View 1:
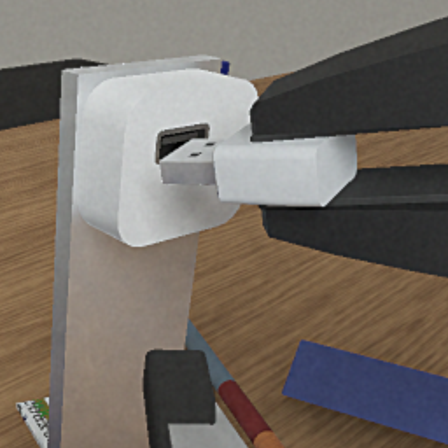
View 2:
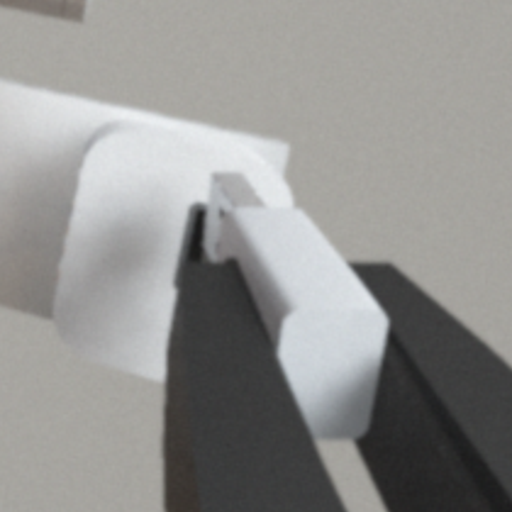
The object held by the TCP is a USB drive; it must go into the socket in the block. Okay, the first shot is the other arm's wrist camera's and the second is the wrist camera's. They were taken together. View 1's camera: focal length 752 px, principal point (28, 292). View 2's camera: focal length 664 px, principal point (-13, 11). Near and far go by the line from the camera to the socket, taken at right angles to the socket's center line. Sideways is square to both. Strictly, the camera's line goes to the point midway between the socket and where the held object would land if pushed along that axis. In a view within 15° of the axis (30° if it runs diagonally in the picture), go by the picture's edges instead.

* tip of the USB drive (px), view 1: (177, 161)
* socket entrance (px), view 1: (182, 143)
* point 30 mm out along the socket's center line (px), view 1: (306, 185)
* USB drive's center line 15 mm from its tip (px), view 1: (251, 161)
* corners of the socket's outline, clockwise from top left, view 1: (160, 135), (206, 127), (203, 151), (158, 159)
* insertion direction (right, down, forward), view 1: [-0.55, -0.38, 0.74]
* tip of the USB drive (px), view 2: (222, 209)
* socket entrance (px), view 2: (203, 250)
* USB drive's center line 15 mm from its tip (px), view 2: (265, 278)
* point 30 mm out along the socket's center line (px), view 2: (247, 345)
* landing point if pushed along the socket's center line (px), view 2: (213, 195)
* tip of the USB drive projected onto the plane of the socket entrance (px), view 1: (149, 151)
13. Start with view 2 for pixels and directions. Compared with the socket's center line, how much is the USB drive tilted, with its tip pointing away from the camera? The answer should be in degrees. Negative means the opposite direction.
-19
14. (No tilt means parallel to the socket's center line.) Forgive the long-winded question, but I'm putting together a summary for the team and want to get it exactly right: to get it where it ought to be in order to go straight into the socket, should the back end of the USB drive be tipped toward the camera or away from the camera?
Toward
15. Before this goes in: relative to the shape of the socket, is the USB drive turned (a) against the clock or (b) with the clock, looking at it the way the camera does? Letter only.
a
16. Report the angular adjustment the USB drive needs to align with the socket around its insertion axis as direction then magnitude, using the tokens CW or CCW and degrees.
CW 10
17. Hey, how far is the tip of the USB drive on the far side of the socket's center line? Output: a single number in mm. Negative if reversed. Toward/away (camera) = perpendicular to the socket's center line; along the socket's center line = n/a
-6.8
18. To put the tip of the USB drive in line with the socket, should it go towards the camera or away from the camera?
away
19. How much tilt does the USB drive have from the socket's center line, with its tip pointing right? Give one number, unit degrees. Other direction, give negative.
0
